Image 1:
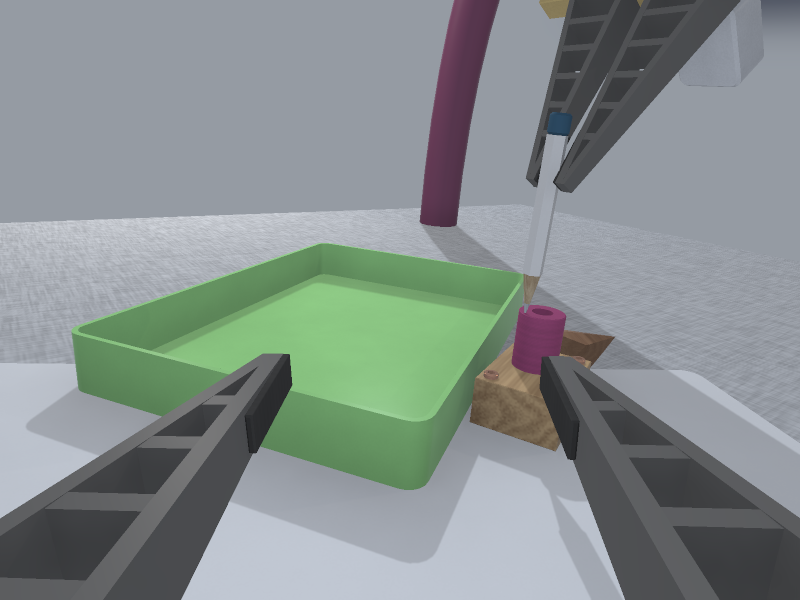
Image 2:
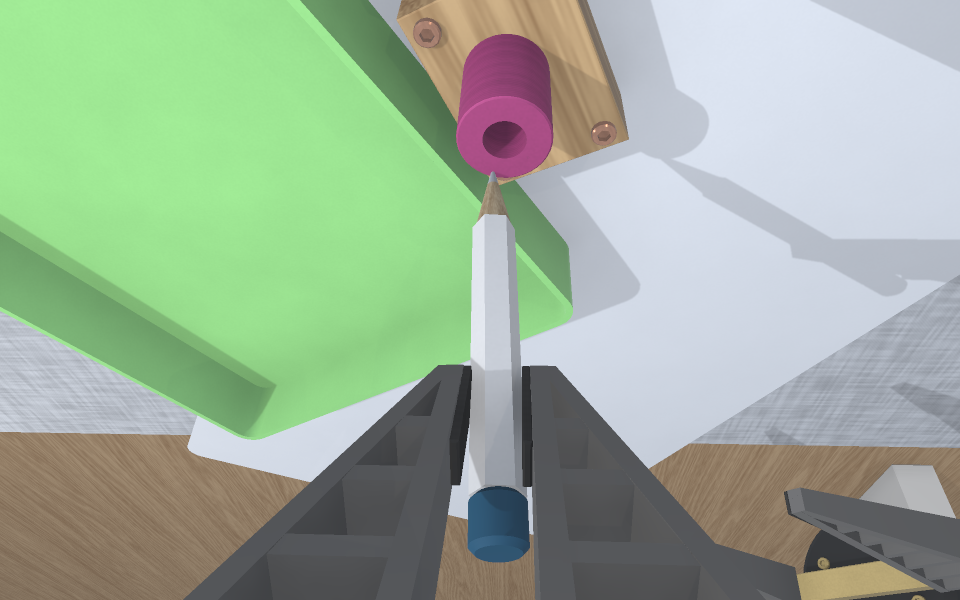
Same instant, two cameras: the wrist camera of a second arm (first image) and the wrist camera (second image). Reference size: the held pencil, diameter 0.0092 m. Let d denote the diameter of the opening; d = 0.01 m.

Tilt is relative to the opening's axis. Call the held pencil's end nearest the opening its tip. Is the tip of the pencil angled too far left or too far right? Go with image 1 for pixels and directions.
Too far left

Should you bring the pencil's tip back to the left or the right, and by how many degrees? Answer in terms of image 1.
The right, 2°

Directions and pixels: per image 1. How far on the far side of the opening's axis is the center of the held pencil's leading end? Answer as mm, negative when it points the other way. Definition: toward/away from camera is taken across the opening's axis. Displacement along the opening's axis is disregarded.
-5

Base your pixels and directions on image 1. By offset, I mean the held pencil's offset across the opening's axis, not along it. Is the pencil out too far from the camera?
No

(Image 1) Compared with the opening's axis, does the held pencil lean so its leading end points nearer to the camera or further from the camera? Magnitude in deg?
Further, 1°
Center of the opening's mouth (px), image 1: (542, 312)
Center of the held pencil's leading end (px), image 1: (525, 312)
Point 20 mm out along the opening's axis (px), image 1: (549, 271)
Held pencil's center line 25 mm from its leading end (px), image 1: (534, 260)
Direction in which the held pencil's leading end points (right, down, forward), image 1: [-0.09, 0.94, 0.33]
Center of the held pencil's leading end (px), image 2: (492, 173)
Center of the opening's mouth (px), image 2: (504, 140)
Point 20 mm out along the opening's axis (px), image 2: (502, 198)
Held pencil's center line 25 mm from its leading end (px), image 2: (494, 248)
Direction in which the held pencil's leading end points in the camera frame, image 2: [0.00, -0.76, 0.65]
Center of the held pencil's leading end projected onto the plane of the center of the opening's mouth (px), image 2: (492, 172)
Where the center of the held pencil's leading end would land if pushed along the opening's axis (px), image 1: (525, 312)
